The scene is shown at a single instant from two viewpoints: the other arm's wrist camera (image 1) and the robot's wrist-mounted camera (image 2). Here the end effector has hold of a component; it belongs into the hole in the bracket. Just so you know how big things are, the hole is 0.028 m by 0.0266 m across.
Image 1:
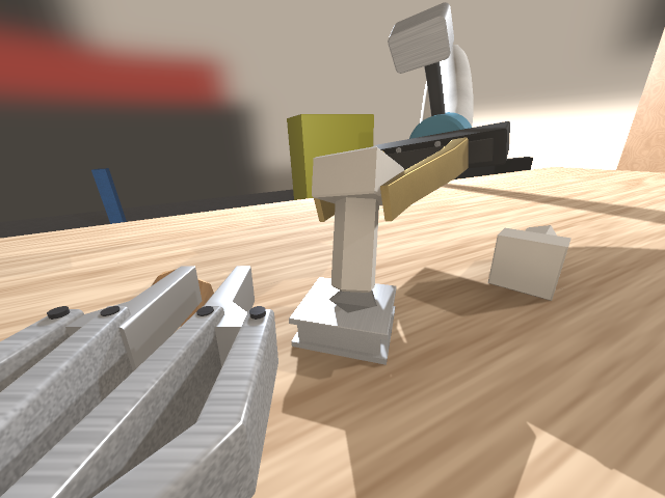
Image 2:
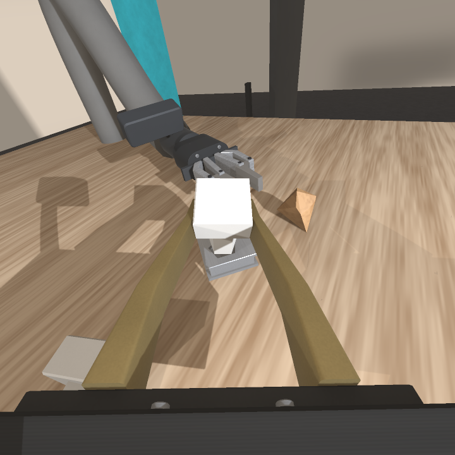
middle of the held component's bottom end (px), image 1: (353, 289)
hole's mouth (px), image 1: (353, 298)
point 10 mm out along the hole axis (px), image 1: (353, 282)
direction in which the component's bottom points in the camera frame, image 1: [-0.05, 1.00, 0.01]
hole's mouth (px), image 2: (223, 247)
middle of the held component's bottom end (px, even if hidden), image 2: (222, 243)
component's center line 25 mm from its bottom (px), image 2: (222, 231)
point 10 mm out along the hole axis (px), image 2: (221, 239)
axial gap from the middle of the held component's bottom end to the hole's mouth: 5.5 mm
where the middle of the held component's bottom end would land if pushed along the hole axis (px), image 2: (223, 247)
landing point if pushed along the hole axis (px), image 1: (353, 297)

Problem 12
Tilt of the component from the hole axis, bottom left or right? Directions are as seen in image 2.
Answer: left

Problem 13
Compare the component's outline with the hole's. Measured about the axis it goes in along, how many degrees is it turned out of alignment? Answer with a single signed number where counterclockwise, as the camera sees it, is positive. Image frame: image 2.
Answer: -17 degrees

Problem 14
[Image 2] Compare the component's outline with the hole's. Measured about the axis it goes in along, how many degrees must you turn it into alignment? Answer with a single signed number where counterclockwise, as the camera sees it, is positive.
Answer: +17 degrees

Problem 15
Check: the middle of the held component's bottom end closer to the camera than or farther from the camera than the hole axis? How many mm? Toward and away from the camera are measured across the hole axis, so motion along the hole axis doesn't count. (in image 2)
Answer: 0.9 mm closer

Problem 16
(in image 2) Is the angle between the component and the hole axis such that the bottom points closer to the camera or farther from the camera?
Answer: farther

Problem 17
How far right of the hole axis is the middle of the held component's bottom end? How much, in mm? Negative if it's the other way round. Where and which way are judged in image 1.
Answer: -0.1
